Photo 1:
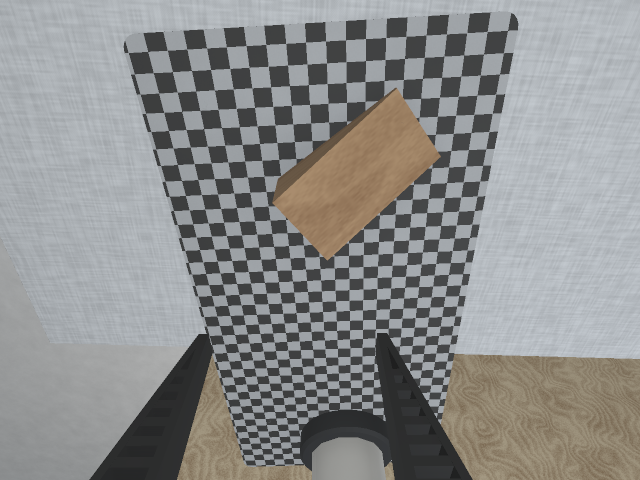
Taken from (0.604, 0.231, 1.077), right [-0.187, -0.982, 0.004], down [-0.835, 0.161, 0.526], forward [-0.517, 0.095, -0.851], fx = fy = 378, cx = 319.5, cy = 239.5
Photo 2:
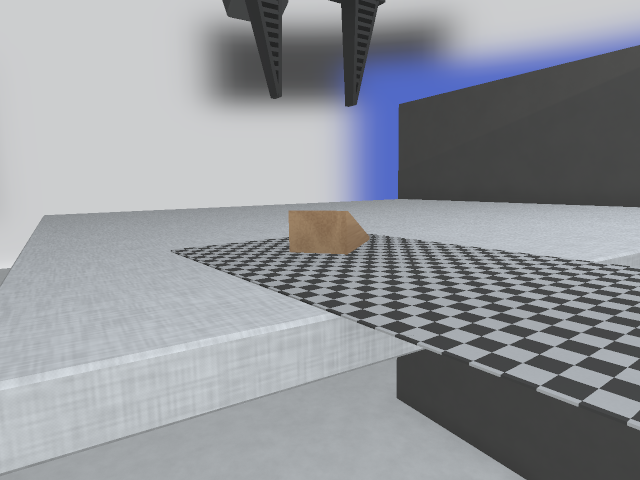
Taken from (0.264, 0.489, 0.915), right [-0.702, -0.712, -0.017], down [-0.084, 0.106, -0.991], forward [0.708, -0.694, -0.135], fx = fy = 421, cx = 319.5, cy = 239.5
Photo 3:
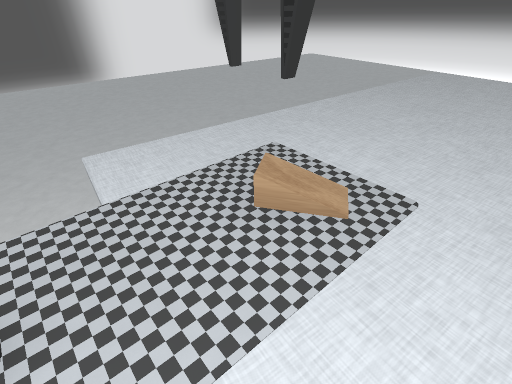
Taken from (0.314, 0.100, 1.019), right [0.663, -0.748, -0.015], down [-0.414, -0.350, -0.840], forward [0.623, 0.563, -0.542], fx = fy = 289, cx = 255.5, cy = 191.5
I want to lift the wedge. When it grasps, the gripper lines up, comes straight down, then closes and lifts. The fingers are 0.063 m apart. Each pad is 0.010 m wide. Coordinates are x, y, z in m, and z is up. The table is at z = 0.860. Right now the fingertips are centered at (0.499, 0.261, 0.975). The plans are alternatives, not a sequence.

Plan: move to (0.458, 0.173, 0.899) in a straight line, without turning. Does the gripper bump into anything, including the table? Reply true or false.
false

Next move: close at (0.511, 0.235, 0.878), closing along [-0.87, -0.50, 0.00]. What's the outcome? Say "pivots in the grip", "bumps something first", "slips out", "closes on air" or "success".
success

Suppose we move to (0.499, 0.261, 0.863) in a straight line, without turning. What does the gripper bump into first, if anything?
The wedge

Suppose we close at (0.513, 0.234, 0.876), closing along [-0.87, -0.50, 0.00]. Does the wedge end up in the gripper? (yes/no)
yes

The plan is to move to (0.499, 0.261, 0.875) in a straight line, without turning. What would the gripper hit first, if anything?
The wedge
